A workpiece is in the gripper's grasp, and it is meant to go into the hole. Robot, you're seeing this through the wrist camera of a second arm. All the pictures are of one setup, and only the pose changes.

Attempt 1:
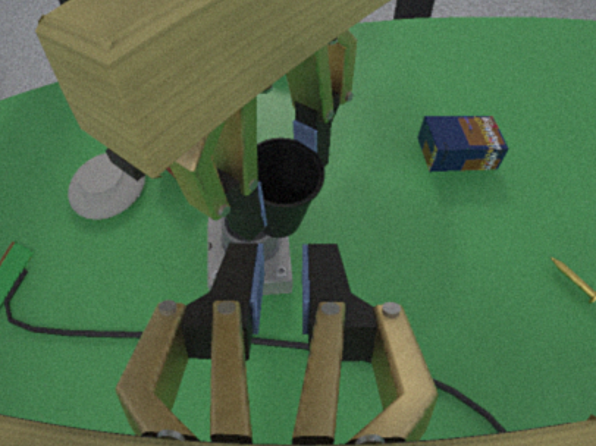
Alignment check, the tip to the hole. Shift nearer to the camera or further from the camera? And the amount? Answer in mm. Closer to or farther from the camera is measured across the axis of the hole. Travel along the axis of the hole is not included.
7.3 mm further
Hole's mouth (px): x=249, y=220
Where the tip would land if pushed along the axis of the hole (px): x=278, y=229

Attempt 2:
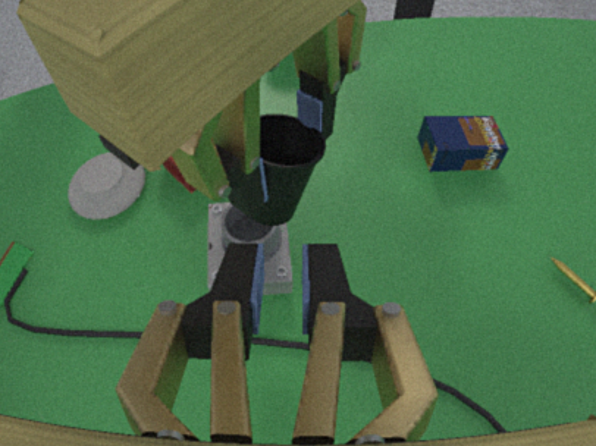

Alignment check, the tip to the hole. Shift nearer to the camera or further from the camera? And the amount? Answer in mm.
10.8 mm further
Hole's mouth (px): x=249, y=220
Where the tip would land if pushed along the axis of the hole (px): x=272, y=235

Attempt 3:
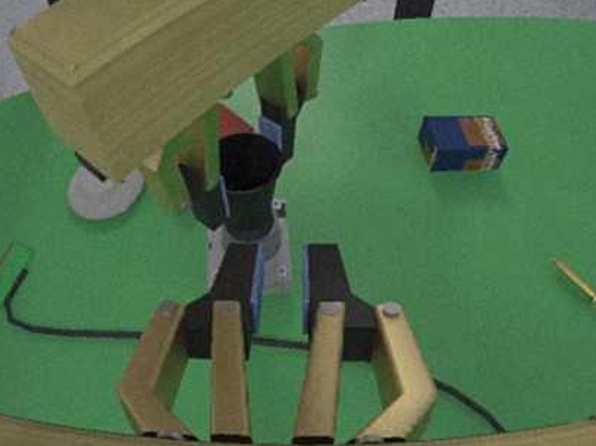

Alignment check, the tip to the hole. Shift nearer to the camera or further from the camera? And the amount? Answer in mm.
0.0 mm
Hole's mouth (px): x=249, y=220
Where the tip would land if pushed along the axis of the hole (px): x=249, y=220

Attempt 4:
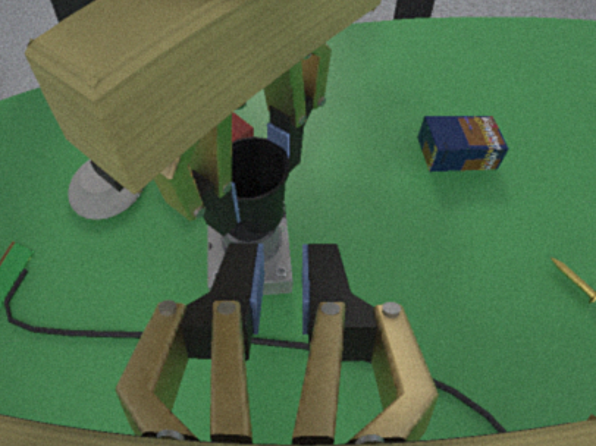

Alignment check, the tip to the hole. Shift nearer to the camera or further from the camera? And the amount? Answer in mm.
0.6 mm nearer
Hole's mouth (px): x=249, y=220
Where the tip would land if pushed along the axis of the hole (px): x=261, y=217
